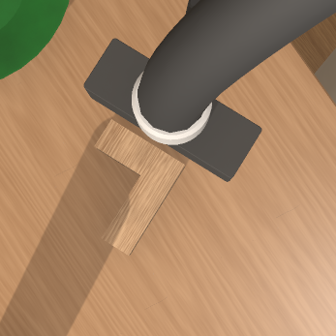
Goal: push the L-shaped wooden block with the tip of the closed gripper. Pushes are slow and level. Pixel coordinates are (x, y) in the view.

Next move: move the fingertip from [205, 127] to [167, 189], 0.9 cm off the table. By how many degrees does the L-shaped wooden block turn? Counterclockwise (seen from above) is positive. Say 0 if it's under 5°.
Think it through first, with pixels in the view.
In the view, it goes mostly down.
The center of mass is at [138, 183].
The push's line passes right of the center of mass.
Pushing down, right of the center of mass, turns it clockwise.
Answer: -23
